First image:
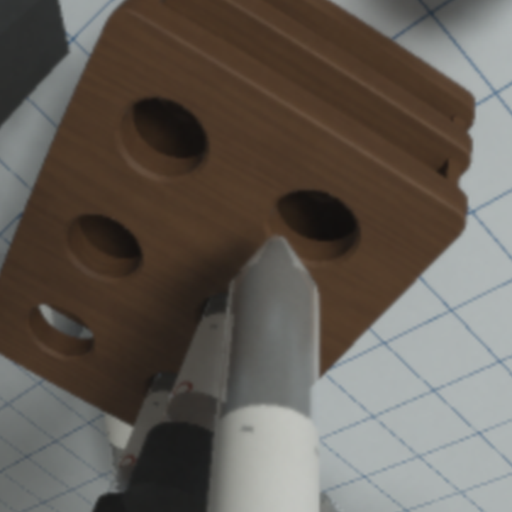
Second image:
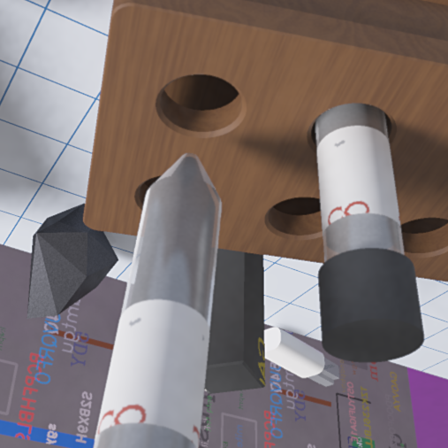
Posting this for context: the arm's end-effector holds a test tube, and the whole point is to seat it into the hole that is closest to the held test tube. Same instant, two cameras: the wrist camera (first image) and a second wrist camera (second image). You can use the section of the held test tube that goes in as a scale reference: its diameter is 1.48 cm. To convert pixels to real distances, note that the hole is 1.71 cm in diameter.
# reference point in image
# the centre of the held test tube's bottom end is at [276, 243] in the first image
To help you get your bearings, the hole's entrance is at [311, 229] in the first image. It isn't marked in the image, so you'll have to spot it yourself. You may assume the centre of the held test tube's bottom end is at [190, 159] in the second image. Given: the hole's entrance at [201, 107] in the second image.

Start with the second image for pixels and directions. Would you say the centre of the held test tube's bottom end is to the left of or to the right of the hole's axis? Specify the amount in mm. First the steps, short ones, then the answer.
Leading end at [190, 159], hole at [201, 107]
Gap along the axis ≈ 9.5 mm
Pushed straight in, it lands at [192, 125]
Its miss has a component of 7.8 px to the left
Scale that way ≈ 4.77 px/mm
Offset = 7.8 / 4.77 = 1.6 mm
So: left, 1.6 mm

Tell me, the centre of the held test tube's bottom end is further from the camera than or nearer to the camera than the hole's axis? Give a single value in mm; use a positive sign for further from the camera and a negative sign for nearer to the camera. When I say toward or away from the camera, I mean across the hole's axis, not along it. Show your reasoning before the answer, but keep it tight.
The second image: leading end at [190, 159], hole at [201, 107]
The first image: leading end at [276, 243], hole at [311, 229]
Let g be the gap along the axis, d the offset away from the second image's camera, and s the offset to the right in the second image
s ≈ -1.6 mm
In the second image it looks 10.7 mm out along the axis: 0.72 g + 0.69 d + 0.01 s = 10.7
In the first image it looks -5.3 mm across the axis (right is positive): -0.99 d - 0.12 s = -5.3
Solving: g = 9.6 mm, d = 5.5 mm
So: 5.5

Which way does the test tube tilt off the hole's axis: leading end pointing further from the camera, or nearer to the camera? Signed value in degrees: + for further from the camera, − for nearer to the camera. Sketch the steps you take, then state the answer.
Leading end at [190, 159]
50 mm back along its center line: [159, 364]
If it were straight, that would be at [176, 392]
The difference has a component of 21.7 px nearer to the camera
At about 2.41 px/mm, that's 21.7 / 2.41 = 9.0 mm
Its tail end leans asin(9.0 / 50) = 10° that way, so its leading end points further from the camera
So: 10

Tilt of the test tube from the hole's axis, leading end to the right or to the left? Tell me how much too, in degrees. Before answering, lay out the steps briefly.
Leading end at [190, 159]
50 mm back along its center line: [159, 364]
If it were straight, that would be at [176, 392]
The difference has a component of 17.6 px to the left
At about 6.17 px/mm, that's 17.6 / 6.17 = 2.9 mm
Its tail end leans asin(2.9 / 50) = 3° that way, so its leading end points to the right
So: right, 3°
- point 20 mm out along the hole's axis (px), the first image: [289, 300]
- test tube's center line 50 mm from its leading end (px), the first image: [264, 478]
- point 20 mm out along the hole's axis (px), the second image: [197, 184]
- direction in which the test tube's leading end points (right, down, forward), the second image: [0.09, -0.71, 0.70]
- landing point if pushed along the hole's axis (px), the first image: [287, 212]
